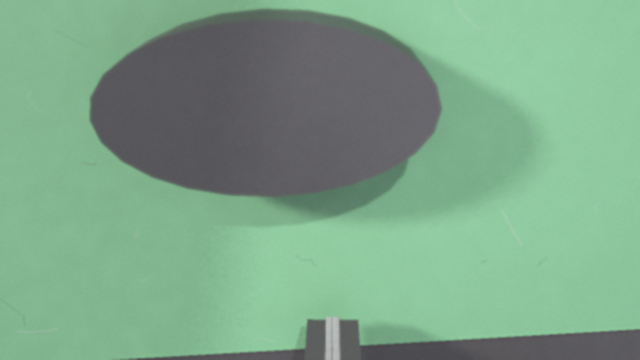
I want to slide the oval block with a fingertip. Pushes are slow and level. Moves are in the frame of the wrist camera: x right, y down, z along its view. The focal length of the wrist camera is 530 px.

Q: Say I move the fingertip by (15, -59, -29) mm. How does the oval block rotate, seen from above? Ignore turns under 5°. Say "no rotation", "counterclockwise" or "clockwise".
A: counterclockwise
